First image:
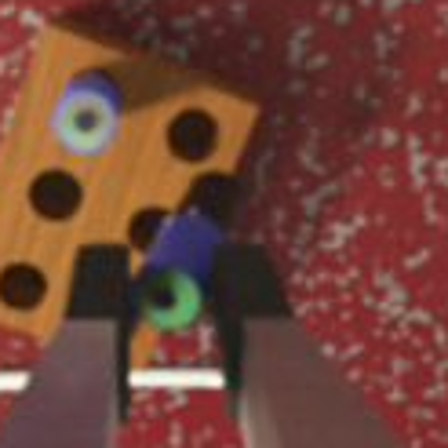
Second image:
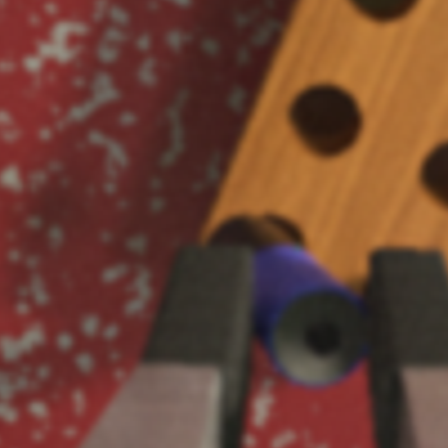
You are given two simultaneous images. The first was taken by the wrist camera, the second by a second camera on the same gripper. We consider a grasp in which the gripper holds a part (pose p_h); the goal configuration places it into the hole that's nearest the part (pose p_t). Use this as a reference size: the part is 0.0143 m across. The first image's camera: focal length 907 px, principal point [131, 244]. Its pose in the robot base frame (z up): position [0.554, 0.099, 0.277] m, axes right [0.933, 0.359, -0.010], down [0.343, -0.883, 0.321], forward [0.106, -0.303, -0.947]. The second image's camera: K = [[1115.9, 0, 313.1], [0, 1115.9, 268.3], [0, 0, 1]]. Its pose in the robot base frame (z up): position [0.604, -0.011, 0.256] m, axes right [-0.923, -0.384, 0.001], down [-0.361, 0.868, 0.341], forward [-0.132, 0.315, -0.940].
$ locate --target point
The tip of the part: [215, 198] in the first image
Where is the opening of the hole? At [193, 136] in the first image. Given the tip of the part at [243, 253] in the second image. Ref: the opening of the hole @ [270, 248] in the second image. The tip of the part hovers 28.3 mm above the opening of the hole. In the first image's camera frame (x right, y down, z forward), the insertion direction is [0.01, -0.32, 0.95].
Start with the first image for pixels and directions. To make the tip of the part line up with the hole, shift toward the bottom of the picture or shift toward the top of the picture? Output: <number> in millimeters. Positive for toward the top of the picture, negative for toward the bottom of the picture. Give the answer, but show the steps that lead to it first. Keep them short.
Tip at [215, 198], hole at [193, 136]
Gap along the axis ≈ 28.3 mm
Pushed straight in, it lands at [207, 168]
Its miss has a component of 32.8 px toward the bottom of the picture
Scale that way ≈ 3.76 px/mm
Offset = 32.8 / 3.76 = 8.7 mm
Answer: 8.7

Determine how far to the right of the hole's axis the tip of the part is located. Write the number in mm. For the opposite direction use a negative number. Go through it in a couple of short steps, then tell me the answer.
Tip at [215, 198], hole at [193, 136]
Gap along the axis ≈ 28.3 mm
Pushed straight in, it lands at [207, 168]
Its miss has a component of 14.3 px to the right
Scale that way ≈ 3.84 px/mm
Offset = 14.3 / 3.84 = 3.7 mm
Answer: 3.7

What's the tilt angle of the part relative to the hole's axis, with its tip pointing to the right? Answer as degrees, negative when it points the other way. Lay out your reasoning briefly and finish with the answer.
Tip at [215, 198]
50 mm back along its center line: [164, 297]
If it were straight, that would be at [237, 274]
The difference has a component of 70.9 px to the left
At about 5.48 px/mm, that's 70.9 / 5.48 = 12.9 mm
Its tail end leans asin(12.9 / 50) = 15° that way, so its tip points to the right
Answer: 15

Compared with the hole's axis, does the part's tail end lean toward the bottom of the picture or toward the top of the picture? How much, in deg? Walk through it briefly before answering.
Tip at [215, 198]
50 mm back along its center line: [164, 297]
If it were straight, that would be at [237, 274]
The difference has a component of 28.0 px toward the bottom of the picture
At about 5.11 px/mm, that's 28.0 / 5.11 = 5.5 mm
Its tail end leans asin(5.5 / 50) = 6° that way, so its tip points toward the top of the picture
Answer: 6° down
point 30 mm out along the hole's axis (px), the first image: [200, 163]
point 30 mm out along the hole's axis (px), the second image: [264, 304]
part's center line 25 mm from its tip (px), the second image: [276, 289]
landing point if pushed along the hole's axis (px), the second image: [251, 206]
